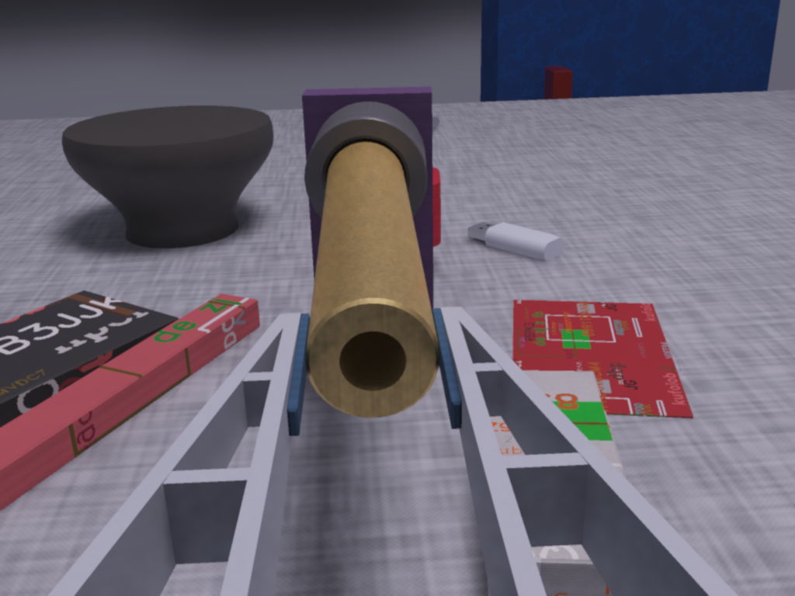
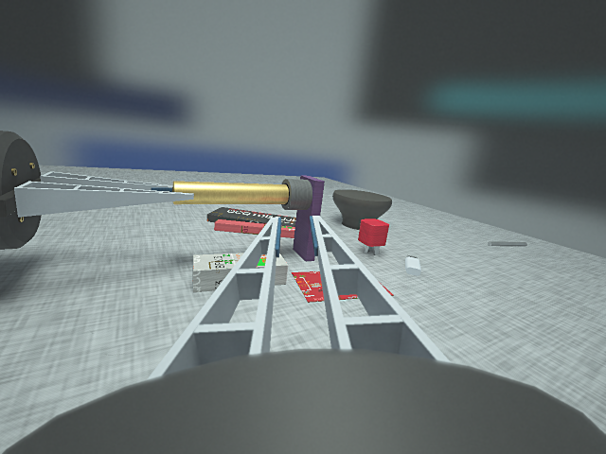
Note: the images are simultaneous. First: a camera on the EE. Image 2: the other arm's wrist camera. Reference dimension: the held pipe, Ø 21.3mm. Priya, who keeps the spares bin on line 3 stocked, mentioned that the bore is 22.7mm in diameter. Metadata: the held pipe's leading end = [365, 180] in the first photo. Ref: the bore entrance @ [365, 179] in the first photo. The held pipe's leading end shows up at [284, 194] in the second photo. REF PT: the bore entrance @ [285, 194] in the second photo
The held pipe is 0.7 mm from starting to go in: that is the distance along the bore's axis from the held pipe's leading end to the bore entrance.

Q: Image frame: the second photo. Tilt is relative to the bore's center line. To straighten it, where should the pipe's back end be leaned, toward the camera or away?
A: It should be leaned away from the camera.
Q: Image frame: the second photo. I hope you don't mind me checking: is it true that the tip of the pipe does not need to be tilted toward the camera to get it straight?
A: No
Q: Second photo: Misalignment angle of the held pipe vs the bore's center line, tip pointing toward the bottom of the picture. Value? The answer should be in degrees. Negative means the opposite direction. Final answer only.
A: -1
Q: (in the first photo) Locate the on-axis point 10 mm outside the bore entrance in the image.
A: [364, 189]
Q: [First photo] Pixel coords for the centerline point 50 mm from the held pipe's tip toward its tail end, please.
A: [368, 238]
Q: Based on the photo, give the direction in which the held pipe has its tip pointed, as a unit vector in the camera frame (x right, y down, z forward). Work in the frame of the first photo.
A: [-0.04, -0.39, 0.92]
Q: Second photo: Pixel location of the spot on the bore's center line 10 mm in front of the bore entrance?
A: [276, 194]
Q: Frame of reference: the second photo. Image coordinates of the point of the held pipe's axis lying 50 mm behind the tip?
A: [239, 193]
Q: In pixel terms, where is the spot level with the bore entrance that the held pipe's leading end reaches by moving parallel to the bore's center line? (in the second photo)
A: [285, 194]
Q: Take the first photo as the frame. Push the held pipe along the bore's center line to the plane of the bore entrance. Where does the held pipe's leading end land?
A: [365, 179]
